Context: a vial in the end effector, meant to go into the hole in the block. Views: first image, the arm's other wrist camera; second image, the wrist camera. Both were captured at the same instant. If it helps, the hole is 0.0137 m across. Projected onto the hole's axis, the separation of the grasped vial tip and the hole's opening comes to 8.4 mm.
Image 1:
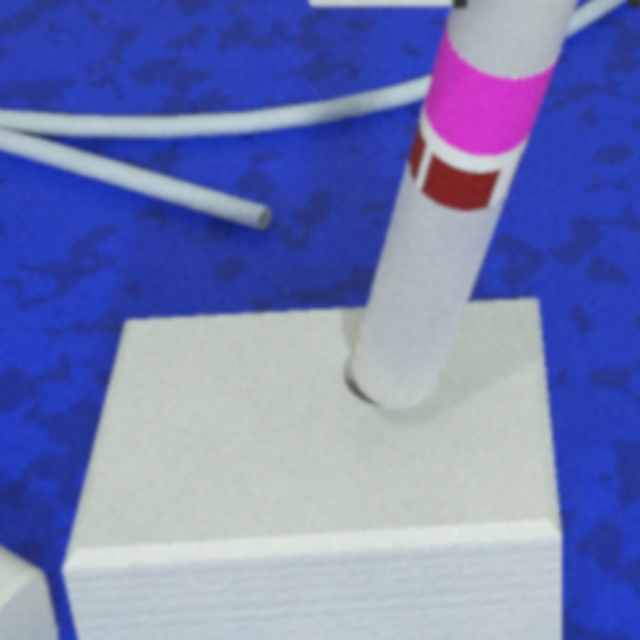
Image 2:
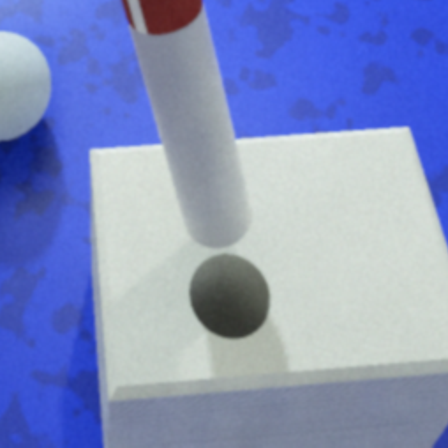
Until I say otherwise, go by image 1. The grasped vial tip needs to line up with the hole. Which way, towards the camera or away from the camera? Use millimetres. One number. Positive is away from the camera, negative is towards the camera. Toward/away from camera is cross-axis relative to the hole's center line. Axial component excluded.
8.7
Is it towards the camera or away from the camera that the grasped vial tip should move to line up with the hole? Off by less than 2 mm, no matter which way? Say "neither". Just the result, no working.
away
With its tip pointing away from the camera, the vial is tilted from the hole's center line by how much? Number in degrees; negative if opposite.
17
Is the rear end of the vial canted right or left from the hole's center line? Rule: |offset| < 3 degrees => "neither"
right
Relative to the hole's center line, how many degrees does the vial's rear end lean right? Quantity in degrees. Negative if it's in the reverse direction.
11
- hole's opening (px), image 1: [392, 368]
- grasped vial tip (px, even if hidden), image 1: [395, 369]
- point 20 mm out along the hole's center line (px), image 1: [384, 258]
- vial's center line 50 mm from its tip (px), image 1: [467, 145]
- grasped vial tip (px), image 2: [219, 221]
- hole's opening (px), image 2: [229, 295]
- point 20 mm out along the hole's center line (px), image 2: [240, 242]
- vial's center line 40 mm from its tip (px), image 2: [172, 39]
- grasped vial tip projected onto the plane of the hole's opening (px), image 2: [215, 243]
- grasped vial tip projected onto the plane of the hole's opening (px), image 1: [398, 415]
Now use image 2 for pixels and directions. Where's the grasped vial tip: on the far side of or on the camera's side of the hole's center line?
far side
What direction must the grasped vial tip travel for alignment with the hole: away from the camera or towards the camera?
towards
